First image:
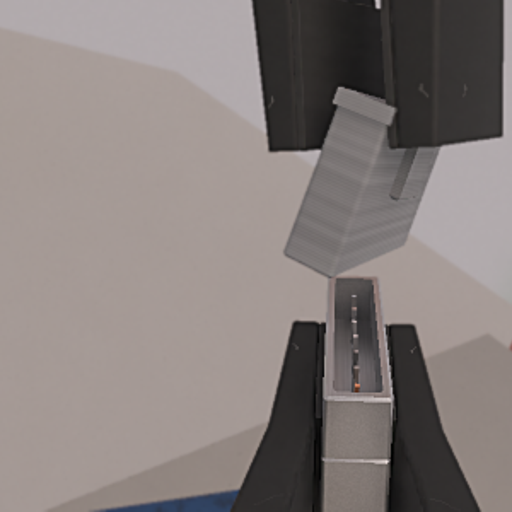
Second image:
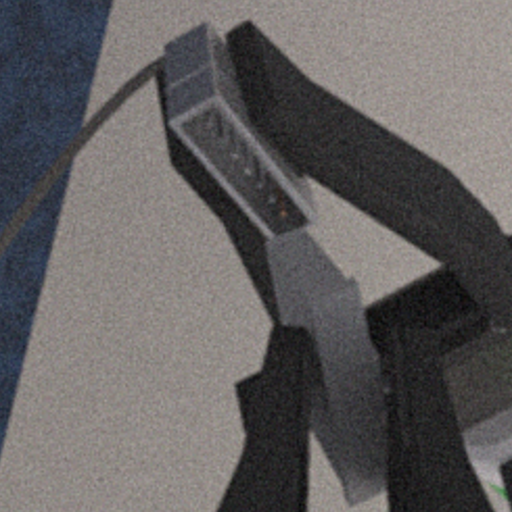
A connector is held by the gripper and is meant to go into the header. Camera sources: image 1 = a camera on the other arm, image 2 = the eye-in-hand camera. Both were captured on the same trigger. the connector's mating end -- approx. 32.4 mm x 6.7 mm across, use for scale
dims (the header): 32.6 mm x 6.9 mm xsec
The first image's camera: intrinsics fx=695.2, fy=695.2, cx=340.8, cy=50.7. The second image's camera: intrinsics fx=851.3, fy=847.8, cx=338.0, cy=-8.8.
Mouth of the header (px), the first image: (355, 327)
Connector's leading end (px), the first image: (351, 250)
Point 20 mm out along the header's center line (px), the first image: (360, 208)
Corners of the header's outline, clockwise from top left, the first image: (335, 277), (372, 278), (383, 393), (333, 391)
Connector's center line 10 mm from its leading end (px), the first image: (377, 180)
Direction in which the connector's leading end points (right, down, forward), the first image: [-0.35, 0.94, -0.02]
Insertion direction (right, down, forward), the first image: [-0.03, 0.99, 0.16]
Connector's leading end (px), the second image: (302, 321)
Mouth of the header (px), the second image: (248, 176)
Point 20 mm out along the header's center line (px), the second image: (264, 265)
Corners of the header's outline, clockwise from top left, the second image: (178, 125), (215, 104), (311, 222), (278, 240)
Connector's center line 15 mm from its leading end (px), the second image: (339, 376)
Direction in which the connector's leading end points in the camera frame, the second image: [-0.39, -0.17, 0.90]
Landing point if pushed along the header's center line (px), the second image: (283, 231)
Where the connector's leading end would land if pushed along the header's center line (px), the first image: (346, 385)

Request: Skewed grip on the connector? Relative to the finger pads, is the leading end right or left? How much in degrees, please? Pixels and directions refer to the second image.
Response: 23° left

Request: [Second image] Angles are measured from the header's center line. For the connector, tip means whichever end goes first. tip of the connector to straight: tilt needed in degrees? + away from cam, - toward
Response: -16°

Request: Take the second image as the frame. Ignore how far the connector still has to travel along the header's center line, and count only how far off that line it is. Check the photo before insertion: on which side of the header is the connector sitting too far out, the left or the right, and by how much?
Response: The right, 4.2 mm

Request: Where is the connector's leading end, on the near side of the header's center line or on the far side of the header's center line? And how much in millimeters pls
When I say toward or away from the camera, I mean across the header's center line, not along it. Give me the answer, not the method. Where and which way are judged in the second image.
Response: 14.4 mm to the far side

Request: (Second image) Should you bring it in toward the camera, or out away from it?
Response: In toward the camera

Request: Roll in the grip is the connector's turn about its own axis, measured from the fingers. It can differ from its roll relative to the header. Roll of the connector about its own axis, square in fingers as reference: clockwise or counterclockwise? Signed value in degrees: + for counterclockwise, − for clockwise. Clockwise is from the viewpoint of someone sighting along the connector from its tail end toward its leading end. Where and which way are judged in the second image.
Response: 12

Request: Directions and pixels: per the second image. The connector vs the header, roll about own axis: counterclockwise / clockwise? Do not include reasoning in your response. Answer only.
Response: Clockwise

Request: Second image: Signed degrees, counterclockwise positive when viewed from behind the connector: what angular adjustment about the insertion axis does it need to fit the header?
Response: +23

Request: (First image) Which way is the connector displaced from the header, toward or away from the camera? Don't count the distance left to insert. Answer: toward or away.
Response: toward

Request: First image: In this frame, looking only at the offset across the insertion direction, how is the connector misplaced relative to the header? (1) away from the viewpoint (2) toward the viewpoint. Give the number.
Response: 2
